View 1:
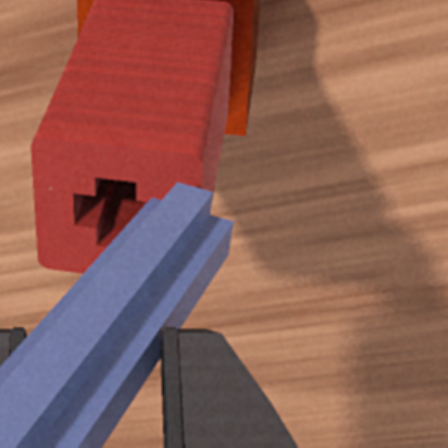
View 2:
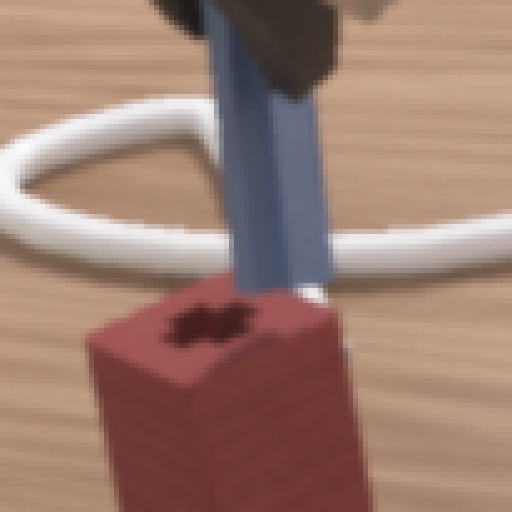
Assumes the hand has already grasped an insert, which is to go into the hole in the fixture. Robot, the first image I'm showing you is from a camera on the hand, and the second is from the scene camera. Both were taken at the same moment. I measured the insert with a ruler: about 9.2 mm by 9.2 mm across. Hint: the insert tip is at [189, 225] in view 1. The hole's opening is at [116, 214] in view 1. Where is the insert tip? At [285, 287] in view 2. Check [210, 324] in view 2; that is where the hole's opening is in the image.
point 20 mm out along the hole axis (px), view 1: [77, 346]
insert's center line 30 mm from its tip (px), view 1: [69, 382]
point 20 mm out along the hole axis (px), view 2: [174, 137]
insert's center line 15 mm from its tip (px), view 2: [268, 132]
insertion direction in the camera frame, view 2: [0.17, 0.95, 0.26]
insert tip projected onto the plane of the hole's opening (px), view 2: [293, 332]
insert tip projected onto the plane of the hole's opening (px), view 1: [195, 197]
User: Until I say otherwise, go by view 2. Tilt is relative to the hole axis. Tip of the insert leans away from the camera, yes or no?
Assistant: No
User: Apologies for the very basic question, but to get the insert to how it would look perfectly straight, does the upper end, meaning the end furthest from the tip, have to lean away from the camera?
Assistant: No
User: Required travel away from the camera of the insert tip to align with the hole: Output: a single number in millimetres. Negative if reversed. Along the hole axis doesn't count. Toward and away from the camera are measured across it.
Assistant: 5.7
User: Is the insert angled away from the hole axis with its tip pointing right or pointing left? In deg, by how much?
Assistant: left, 4°
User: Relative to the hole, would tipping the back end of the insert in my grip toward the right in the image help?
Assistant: No
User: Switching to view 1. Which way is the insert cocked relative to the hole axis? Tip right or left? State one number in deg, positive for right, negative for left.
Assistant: 14
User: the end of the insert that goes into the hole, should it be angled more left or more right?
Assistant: left
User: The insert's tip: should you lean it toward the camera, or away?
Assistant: toward
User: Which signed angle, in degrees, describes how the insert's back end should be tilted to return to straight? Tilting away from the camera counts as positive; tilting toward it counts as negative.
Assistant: +10°
